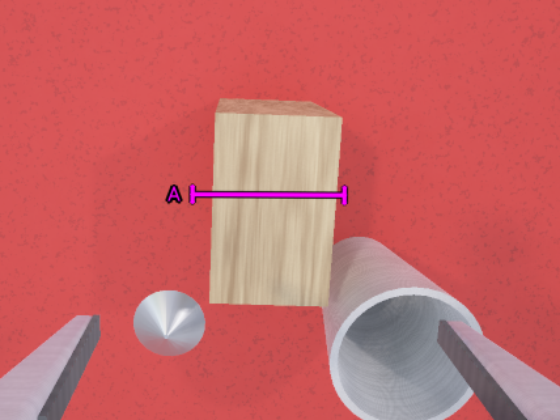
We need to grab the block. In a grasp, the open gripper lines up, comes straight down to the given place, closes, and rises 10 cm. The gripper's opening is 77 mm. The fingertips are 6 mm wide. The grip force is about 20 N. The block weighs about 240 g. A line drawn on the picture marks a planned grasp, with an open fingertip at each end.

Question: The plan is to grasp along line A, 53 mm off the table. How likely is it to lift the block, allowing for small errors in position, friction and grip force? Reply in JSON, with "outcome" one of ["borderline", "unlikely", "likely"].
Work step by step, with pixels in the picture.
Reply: Open fingertips: [192, 194] and [344, 195]
Way in: clear.
The fingers overlap it by 28 mm from their tips.
Width at the pads: 55 mm
Once gripped, the pads press on it head-on.
Weight: about 240 g
Center of mass: [267, 189], 1 mm horizontally from the middle of where it's gripped
The pads can hold that.
Answer: {"outcome": "likely"}
